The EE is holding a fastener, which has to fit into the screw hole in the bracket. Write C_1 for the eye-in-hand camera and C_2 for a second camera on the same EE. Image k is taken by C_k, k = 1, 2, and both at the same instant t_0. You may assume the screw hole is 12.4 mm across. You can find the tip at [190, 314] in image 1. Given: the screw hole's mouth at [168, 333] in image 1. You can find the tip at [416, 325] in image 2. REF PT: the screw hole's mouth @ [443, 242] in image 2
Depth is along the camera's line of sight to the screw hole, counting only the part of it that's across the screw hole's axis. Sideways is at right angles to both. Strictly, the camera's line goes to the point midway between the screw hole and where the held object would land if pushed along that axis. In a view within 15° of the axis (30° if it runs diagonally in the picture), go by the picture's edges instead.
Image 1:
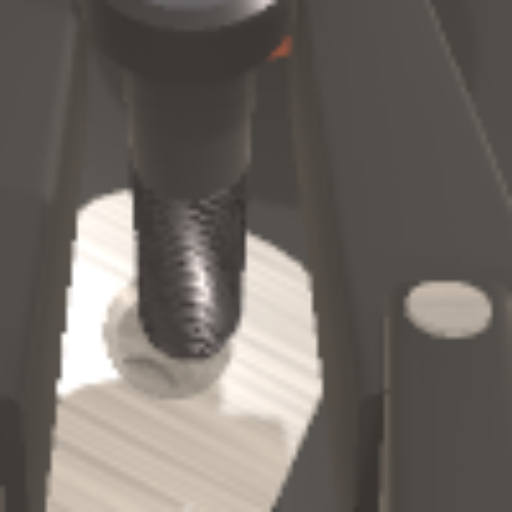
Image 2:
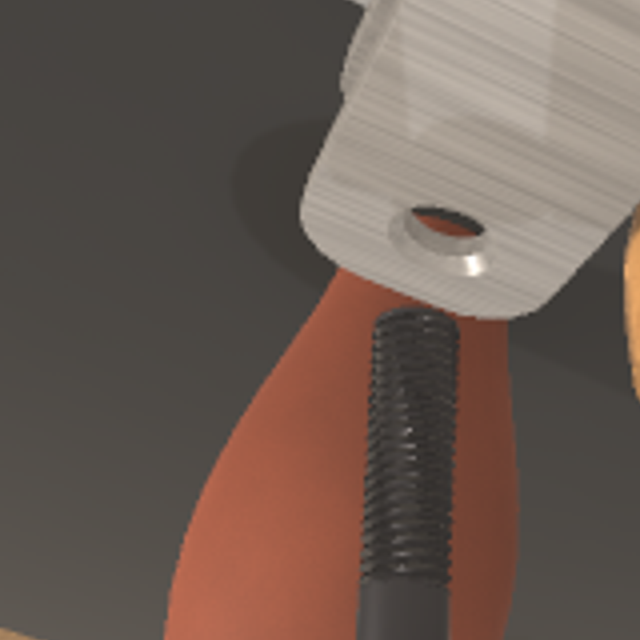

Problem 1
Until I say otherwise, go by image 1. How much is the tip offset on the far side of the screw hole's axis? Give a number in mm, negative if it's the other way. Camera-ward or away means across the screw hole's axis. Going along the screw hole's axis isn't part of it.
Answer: -3
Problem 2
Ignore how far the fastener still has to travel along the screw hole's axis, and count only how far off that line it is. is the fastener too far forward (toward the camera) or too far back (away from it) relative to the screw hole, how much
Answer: too far forward, 3 mm
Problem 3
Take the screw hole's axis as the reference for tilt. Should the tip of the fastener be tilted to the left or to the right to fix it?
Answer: The tip should be tilted to the left.
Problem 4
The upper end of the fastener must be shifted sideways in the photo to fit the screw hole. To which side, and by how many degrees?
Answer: Right, 11°
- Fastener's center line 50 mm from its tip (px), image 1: [189, 80]
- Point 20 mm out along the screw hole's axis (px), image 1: [196, 273]
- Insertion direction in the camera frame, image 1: [-0.18, 0.53, 0.83]
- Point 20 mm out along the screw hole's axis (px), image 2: [412, 361]
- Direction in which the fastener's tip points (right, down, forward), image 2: [0.00, -0.94, 0.34]
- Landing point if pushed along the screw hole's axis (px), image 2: [441, 227]
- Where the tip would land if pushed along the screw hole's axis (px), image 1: [168, 361]
